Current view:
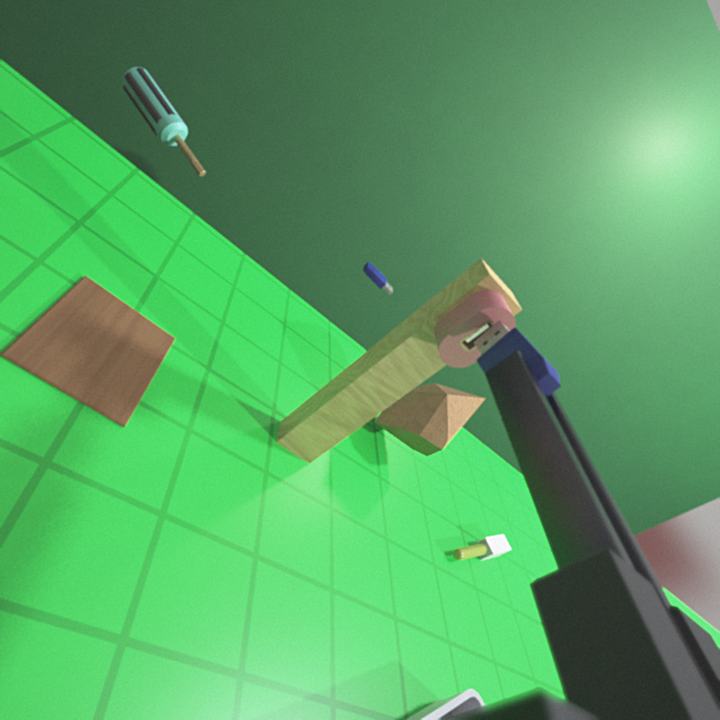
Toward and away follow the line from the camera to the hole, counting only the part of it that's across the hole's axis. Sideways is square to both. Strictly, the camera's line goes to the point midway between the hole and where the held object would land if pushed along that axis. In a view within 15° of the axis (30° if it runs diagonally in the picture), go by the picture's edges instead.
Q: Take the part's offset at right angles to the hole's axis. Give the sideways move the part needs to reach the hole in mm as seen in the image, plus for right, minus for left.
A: -3.6 mm

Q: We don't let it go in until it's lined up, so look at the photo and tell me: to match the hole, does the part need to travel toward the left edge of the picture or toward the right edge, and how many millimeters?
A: Toward the left edge, 3.6 mm

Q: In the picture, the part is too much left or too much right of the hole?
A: Too much right

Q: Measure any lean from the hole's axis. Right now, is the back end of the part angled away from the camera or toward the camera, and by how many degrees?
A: Toward the camera, 3 degrees

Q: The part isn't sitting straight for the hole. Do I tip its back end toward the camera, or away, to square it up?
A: Away

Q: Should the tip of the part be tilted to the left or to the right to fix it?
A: The tip should be tilted to the right.
